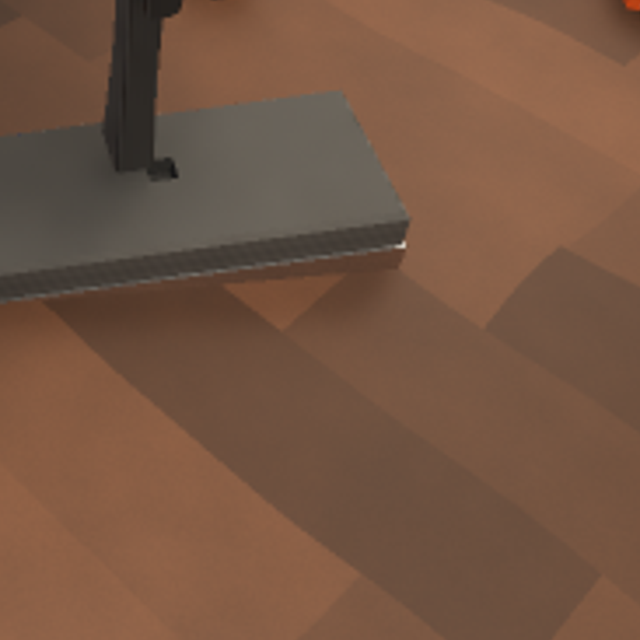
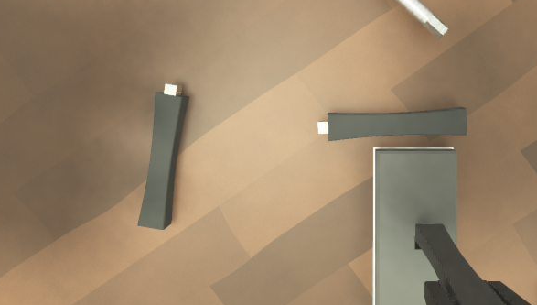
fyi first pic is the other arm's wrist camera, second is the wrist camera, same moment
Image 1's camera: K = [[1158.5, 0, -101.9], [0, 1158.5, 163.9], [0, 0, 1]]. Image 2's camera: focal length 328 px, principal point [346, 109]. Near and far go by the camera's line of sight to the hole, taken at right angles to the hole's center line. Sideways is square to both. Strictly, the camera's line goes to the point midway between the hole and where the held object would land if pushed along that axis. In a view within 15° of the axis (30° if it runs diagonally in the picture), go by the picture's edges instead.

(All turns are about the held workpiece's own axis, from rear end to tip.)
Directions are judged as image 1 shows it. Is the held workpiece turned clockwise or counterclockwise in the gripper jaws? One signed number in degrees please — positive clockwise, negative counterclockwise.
0
